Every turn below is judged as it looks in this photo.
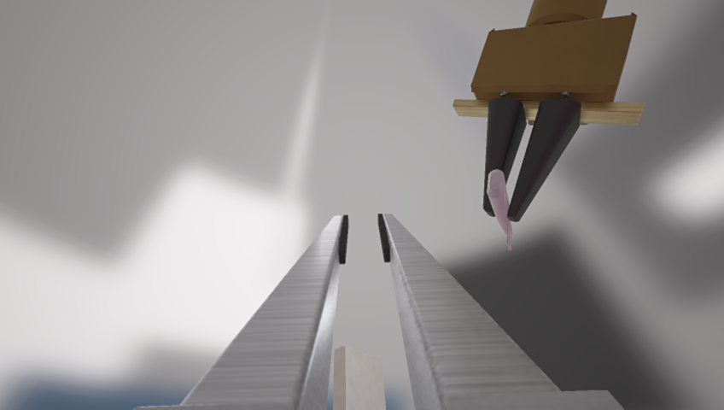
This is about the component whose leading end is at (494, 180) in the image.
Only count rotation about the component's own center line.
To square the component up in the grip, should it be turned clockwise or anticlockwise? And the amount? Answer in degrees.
clockwise, 12°
